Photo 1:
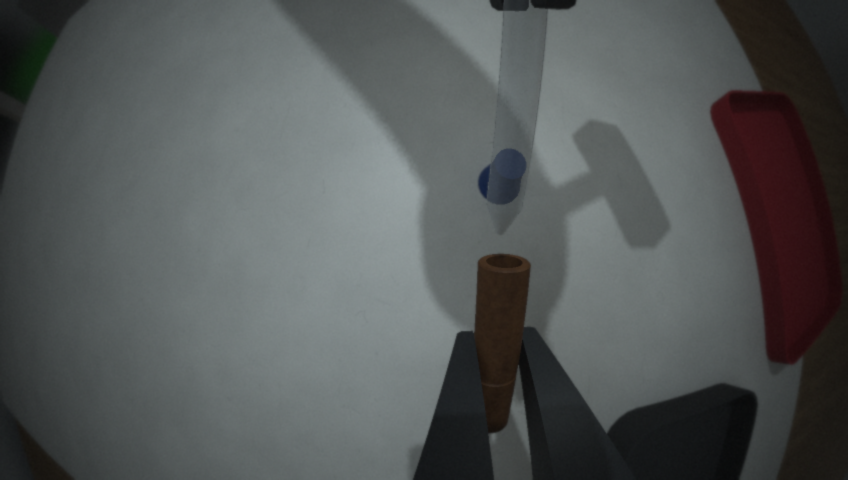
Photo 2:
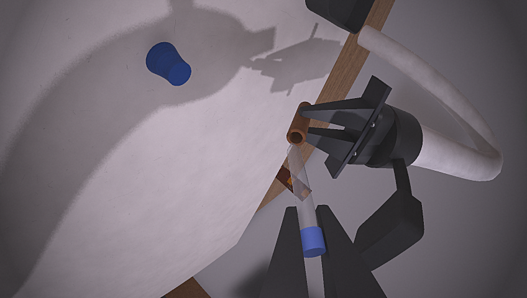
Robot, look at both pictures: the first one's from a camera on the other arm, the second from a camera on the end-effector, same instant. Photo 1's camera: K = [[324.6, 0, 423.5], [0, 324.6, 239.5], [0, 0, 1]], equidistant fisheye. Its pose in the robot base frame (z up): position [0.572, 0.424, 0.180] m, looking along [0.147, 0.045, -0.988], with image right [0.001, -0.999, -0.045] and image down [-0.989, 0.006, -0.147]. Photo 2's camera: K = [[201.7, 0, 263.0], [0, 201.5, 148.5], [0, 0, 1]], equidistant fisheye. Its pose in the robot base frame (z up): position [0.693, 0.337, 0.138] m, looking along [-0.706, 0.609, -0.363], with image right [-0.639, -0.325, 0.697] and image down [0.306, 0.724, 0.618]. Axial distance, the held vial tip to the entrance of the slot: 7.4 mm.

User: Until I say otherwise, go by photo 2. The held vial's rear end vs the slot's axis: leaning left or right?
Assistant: Right
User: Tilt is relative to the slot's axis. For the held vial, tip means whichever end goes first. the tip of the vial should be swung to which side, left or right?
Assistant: right
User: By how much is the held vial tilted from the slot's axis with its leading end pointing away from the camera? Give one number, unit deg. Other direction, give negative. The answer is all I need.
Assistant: -0.1
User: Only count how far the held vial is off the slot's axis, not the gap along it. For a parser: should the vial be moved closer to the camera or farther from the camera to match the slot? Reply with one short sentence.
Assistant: It should be moved closer to the camera.
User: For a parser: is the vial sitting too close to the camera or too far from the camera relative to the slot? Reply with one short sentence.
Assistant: It is too far from the camera.
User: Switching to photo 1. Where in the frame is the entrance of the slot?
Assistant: (504, 261)
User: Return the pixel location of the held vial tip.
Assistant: (499, 232)
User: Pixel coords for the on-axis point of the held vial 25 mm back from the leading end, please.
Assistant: (514, 135)
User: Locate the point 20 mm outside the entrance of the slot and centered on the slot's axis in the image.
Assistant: (507, 182)
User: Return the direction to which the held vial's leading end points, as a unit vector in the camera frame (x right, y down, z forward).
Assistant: [-0.02, 0.82, 0.57]
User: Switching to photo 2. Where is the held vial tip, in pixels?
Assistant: (291, 144)
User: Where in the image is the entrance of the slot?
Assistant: (295, 137)
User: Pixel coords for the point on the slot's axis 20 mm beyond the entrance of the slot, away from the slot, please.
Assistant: (290, 153)
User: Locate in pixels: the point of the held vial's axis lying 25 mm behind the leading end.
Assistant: (297, 170)
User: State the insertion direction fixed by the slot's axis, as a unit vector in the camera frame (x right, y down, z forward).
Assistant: [0.30, -0.53, 0.79]
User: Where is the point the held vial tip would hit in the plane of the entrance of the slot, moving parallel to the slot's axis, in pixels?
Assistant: (293, 138)
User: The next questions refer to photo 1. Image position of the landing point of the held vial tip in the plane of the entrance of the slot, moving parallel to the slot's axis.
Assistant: (498, 260)
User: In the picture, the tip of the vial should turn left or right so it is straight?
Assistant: right
